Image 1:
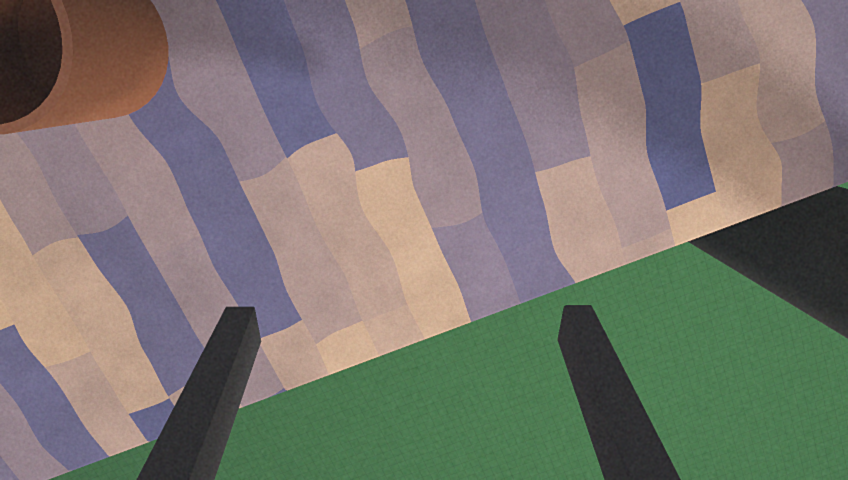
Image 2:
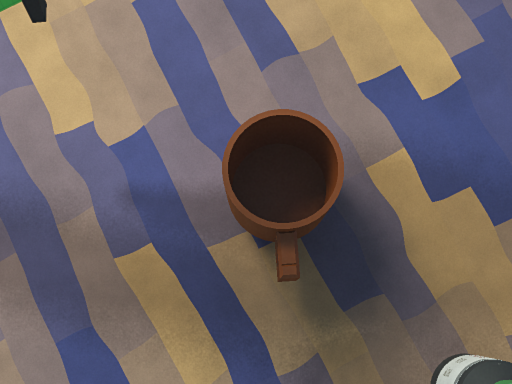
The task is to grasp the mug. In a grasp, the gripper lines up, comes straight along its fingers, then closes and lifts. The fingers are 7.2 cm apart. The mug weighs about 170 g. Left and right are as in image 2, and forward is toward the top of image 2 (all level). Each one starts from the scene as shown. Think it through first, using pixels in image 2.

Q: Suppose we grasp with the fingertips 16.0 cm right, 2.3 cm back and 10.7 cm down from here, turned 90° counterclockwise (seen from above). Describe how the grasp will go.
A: Open fingertips: [277, 68] and [289, 180]
Their height above the table: 5.7 cm
Way in: clear.
The fingers overlap it by 2.3 cm from their tips.
Width at the pads: 0.4 cm
Once gripped, the pads press on it about 5° from head-on.
Weight: about 170 g
Center of mass: [281, 191]
The pads can hold that.
Answer: It's held firmly, and lifts cleanly.

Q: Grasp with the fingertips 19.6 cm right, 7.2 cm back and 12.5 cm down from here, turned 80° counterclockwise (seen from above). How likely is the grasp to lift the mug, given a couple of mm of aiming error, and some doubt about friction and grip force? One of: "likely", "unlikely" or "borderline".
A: Open fingertips: [337, 264] and [343, 152]
Their height above the table: 3.8 cm
Way in: a finger hits the mug at [324, 126].
Answer: unlikely

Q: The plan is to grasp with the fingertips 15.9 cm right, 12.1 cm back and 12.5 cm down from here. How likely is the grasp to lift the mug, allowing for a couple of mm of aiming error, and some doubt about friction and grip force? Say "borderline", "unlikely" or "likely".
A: Open fingertips: [223, 291] and [338, 279]
Their height above the table: 3.9 cm
Way in: clear.
The fingers overlap it by 3.0 cm from their tips.
Width at the pads: 1.2 cm
Once gripped, the pads press on it head-on.
Weight: about 170 g
Center of mass: [281, 191]
The pads can hold that.
Answer: likely

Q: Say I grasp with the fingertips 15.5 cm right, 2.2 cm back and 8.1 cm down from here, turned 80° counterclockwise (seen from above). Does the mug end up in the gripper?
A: Open fingertips: [272, 171] and [281, 52]
Their height above the table: 8.2 cm
Way in: clear.
Between the pads: nothing. They close 0.3 cm short of it.
Answer: No.
